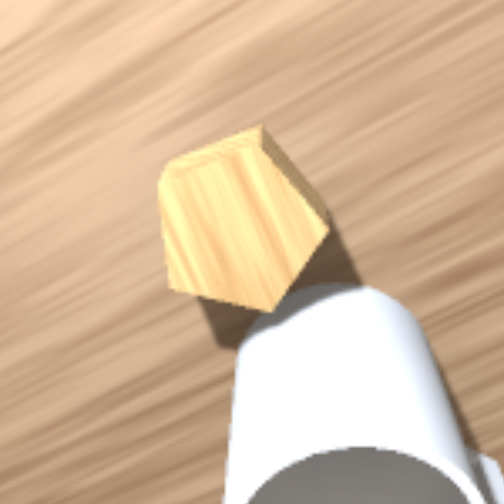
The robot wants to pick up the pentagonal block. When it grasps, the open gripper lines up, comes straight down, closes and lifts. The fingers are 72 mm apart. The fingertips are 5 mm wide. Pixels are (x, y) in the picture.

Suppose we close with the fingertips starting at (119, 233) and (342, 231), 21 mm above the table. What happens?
It's held firmly, and lifts cleanly.
